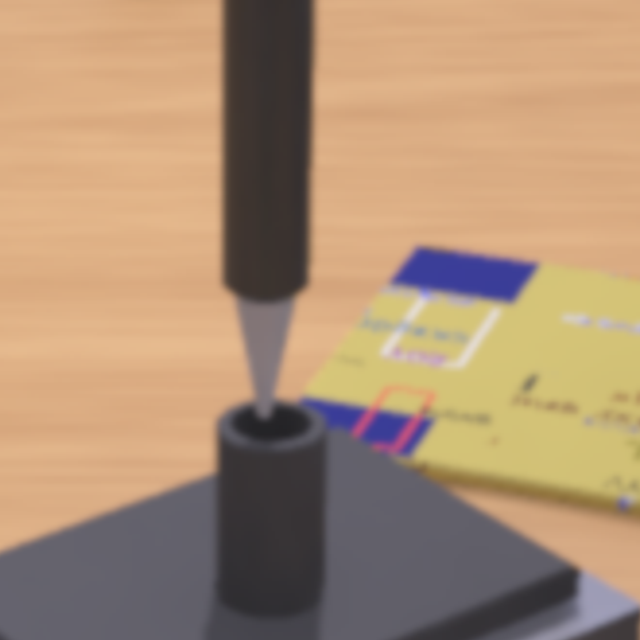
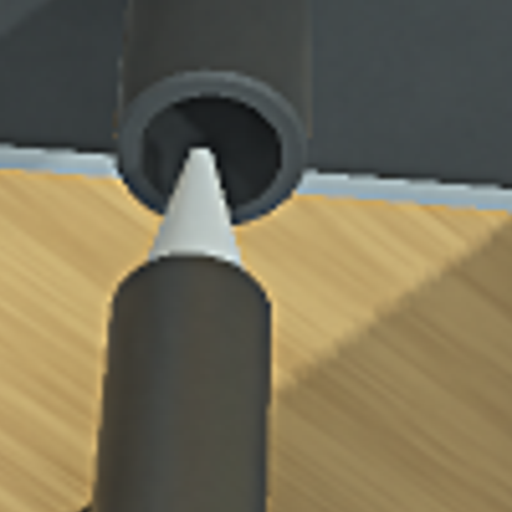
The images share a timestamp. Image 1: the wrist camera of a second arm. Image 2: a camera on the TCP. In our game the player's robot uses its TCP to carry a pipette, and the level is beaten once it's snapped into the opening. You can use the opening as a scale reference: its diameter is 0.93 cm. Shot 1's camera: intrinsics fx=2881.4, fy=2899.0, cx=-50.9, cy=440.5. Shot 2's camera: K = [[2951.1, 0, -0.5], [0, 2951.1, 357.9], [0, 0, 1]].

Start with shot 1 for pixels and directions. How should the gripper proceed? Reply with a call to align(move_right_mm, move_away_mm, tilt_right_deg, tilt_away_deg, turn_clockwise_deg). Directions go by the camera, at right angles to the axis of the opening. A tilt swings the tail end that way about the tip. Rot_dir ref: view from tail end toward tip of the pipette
align(0.8, -0.1, 0, 0, 0)
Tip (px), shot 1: (264, 413)
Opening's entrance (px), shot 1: (271, 422)
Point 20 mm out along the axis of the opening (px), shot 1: (273, 258)
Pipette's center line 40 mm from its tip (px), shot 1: (267, 73)
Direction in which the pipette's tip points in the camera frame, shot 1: [0.04, 0.88, 0.47]
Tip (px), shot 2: (200, 156)
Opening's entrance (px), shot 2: (210, 154)
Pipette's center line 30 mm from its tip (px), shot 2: (181, 471)
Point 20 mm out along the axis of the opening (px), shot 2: (198, 353)
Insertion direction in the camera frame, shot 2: [0.09, -0.64, 0.76]
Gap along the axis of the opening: 1.1 mm
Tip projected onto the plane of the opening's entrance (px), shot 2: (201, 146)
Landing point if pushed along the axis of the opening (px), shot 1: (263, 422)
